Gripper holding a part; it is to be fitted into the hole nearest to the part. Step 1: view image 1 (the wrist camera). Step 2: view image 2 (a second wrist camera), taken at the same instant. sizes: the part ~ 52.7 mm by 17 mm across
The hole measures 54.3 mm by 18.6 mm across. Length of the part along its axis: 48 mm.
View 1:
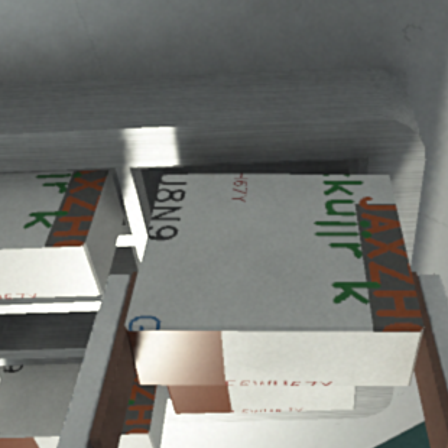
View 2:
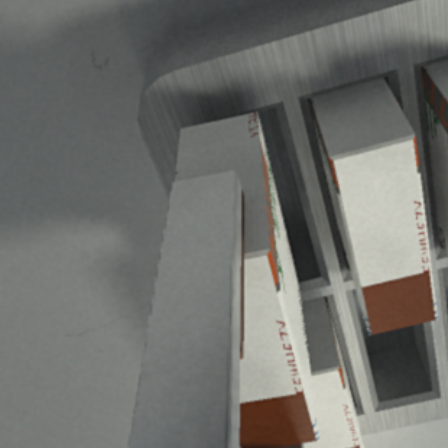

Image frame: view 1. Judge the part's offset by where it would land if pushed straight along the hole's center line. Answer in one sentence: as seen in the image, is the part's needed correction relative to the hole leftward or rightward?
Its needed correction is leftward.
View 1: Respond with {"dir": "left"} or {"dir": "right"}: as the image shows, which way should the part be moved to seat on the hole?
{"dir": "left"}
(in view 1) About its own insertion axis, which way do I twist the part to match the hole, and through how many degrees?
Counterclockwise, through 3 degrees.
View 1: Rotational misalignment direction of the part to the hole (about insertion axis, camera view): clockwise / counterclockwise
clockwise
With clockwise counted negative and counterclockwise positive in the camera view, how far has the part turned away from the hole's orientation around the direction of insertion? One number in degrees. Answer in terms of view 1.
-3°
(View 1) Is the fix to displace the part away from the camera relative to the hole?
Yes
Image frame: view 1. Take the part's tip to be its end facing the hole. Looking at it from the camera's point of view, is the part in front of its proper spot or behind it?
front
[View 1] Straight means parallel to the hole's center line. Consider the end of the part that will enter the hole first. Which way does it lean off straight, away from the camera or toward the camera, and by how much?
Away from the camera, 2°
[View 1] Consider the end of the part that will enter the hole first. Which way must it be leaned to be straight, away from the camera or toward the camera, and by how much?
Toward the camera, 2°
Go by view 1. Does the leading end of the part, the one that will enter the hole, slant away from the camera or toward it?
away
